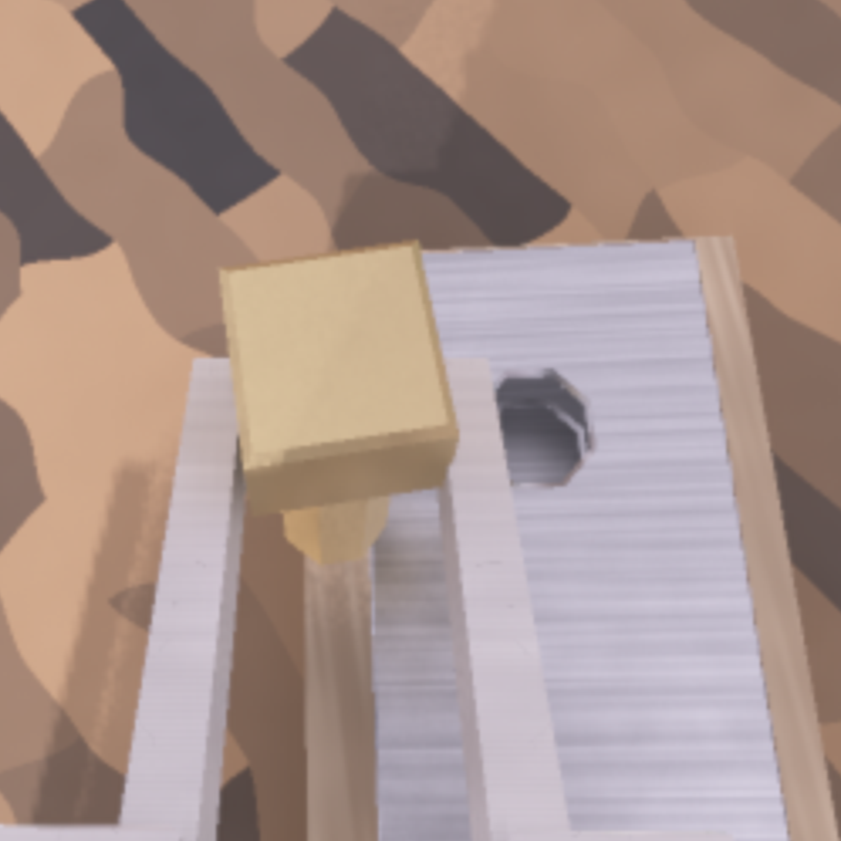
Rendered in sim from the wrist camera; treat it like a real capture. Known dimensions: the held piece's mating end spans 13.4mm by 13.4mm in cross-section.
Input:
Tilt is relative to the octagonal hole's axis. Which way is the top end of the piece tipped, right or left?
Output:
It's tipped right.
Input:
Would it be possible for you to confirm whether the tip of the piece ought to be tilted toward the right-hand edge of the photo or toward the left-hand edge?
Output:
It ought to be tilted toward the right-hand edge.
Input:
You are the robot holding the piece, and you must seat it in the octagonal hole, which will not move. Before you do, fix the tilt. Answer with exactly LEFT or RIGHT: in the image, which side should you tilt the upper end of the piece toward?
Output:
LEFT
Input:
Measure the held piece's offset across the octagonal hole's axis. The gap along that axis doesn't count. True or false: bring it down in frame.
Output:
False
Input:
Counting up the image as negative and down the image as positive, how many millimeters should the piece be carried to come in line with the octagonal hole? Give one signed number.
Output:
-13.4 mm
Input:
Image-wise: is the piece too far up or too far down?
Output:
Too far down
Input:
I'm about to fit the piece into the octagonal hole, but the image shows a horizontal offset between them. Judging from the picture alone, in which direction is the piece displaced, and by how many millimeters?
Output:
Left, 28.1 mm.
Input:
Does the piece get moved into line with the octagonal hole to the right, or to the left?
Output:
right
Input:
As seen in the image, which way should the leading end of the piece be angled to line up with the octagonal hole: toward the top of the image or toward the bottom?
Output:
top
